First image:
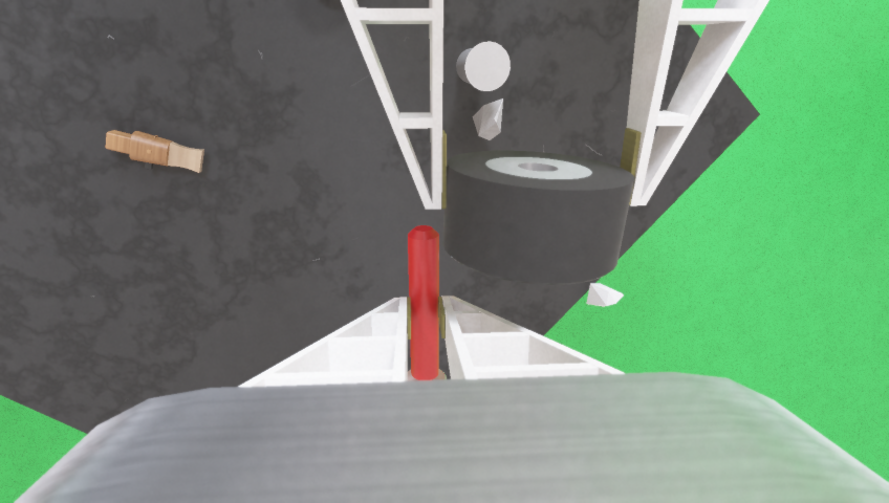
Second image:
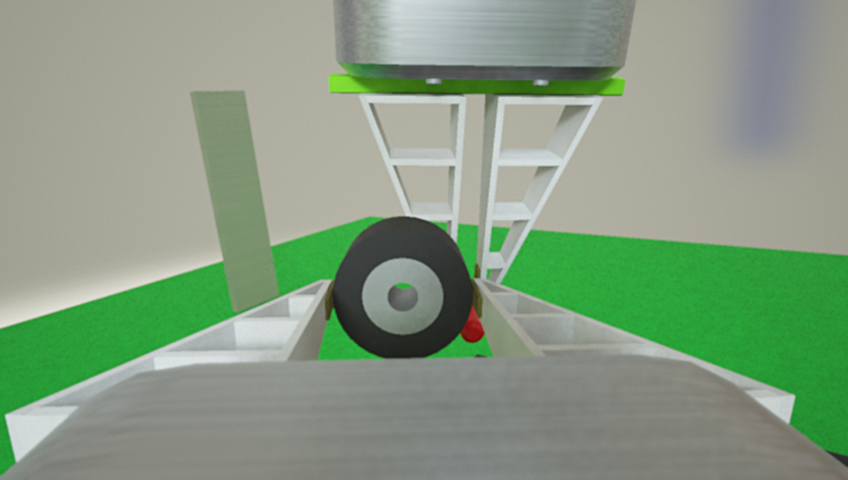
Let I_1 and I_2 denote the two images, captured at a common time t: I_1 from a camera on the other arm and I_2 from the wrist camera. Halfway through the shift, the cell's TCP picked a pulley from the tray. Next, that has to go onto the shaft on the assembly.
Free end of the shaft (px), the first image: (423, 228)
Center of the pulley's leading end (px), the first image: (527, 249)
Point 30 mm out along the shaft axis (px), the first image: (422, 126)
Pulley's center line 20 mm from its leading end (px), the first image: (537, 172)
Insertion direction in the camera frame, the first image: [0.00, 0.92, 0.38]
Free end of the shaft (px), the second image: (473, 334)
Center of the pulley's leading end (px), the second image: (404, 276)
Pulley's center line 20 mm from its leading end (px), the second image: (402, 295)
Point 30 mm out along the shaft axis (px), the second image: (489, 374)
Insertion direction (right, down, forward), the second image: [-0.05, -0.24, 0.97]
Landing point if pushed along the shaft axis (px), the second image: (404, 274)
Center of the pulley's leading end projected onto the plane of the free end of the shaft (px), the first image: (527, 256)

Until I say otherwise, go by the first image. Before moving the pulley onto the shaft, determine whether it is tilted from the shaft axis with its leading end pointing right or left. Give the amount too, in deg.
Left, 3°

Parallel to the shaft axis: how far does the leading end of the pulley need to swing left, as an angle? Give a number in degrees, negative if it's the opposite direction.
-3

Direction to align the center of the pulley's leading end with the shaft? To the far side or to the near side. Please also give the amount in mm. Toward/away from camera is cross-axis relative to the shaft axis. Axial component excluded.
Far side, 20 mm

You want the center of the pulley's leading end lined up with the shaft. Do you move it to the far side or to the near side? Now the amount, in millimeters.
Far side, 20 mm

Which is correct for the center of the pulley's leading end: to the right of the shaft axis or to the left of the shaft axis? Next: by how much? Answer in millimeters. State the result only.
Right, 29 mm

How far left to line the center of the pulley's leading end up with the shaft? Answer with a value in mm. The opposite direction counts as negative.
29
